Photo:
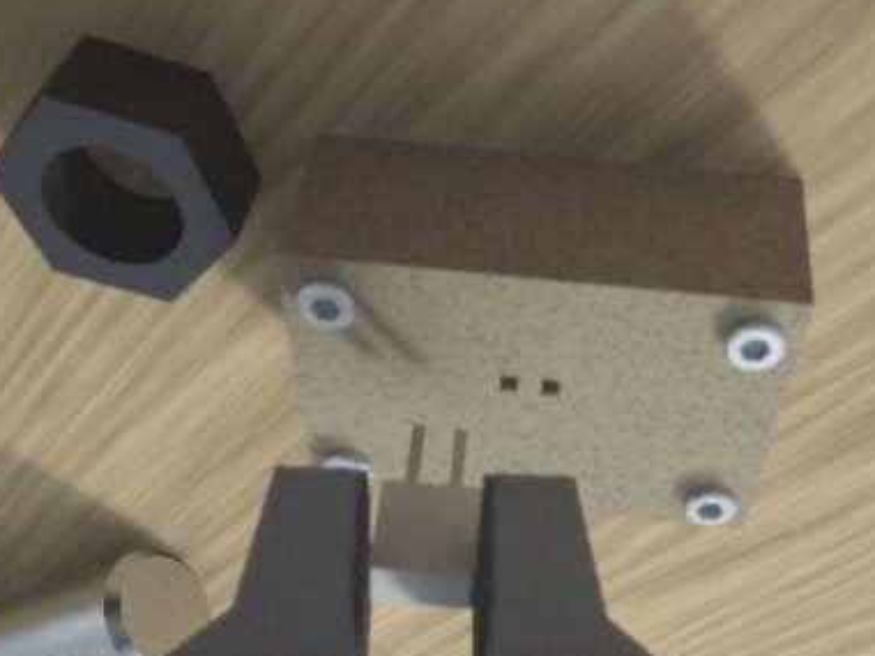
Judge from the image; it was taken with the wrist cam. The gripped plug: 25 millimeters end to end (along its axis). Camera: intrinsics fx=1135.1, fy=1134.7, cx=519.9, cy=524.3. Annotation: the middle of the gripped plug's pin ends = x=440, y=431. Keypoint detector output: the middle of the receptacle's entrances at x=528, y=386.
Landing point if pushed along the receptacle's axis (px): x=446, y=399
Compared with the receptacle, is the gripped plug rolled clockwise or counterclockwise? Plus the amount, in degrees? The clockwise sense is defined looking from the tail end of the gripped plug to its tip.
2° clockwise
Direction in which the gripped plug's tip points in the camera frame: [0.04, -0.74, 0.68]
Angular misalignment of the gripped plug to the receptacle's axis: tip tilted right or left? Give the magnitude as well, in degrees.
3° left
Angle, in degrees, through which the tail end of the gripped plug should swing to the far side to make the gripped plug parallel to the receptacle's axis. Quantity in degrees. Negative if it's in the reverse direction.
5
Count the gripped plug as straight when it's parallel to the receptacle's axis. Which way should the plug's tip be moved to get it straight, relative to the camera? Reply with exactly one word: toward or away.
toward
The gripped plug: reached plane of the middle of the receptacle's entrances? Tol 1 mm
No
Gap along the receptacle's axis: 5 mm
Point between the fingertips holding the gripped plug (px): x=424, y=539
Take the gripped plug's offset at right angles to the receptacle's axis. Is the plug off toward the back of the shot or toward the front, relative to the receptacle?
Toward the back
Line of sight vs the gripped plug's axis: 43°
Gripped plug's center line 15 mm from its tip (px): x=428, y=522
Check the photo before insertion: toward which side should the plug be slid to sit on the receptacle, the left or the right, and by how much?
The right, 10 mm
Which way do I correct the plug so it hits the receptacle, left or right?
right
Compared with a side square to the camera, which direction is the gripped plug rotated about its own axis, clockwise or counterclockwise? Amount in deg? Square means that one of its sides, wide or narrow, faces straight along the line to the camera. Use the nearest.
3° counterclockwise
